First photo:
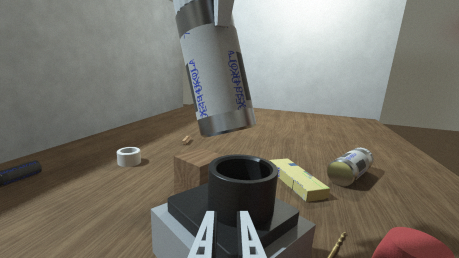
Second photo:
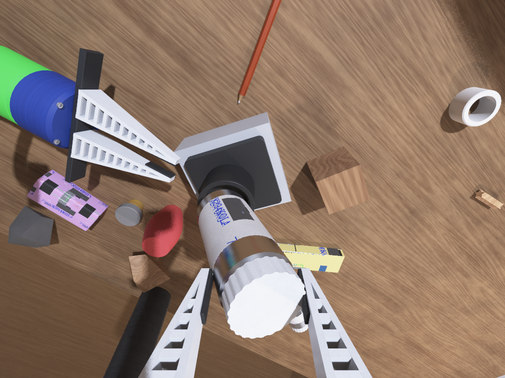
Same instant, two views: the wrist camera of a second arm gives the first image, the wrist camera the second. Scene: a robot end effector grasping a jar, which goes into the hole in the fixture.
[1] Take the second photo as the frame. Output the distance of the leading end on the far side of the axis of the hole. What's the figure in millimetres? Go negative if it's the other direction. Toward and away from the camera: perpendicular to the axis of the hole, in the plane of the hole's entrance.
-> -13.9
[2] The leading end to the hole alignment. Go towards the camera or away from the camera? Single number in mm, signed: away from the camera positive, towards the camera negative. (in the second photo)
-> +13.9
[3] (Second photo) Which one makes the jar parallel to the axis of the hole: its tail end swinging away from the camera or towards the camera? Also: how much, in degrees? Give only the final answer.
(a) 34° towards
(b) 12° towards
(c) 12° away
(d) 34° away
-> c
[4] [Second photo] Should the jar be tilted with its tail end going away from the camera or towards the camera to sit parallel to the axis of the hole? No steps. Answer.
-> away
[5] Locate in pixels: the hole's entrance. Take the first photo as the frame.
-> (243, 166)
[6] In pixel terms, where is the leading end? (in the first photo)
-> (229, 132)
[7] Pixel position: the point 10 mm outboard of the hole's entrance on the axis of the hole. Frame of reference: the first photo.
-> (244, 155)
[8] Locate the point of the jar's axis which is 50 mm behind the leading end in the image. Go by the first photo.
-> (215, 66)
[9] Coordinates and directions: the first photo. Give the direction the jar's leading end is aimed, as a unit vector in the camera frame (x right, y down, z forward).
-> [0.21, 0.98, 0.02]
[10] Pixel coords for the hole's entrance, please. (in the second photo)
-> (226, 205)
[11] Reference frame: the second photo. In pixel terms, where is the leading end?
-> (222, 211)
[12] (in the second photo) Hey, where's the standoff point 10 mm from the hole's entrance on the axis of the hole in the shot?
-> (225, 211)
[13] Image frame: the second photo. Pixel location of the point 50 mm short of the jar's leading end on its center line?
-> (238, 245)
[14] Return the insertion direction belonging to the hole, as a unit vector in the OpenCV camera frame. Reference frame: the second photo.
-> [0.00, -0.50, 0.86]
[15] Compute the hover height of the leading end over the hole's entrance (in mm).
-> 29.9 mm
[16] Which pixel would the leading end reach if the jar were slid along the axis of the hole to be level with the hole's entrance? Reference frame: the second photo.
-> (225, 193)
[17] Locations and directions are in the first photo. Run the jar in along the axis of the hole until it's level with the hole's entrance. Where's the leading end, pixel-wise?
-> (227, 168)
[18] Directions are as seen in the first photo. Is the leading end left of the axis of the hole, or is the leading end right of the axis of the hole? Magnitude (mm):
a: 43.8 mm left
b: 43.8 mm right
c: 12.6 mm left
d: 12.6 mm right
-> c
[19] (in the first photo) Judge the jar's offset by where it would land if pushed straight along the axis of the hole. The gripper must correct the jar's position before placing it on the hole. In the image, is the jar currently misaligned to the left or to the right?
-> To the left
